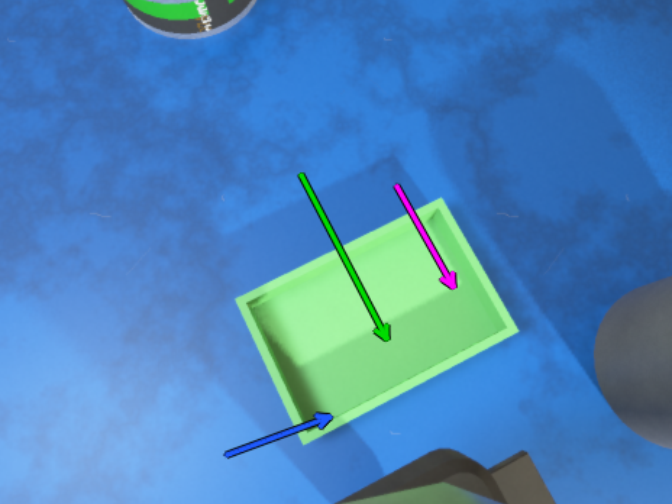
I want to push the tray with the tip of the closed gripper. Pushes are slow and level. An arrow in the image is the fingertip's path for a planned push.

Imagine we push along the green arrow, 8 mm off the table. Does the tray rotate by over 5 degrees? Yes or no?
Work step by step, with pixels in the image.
The push goes from (301, 175) to (386, 338).
In the image, it goes mostly down.
The center of mass is at (374, 318).
The push's line passes through the center of mass.
Pushing down, through the center of mass, slides it with almost no turn.
Answer: No
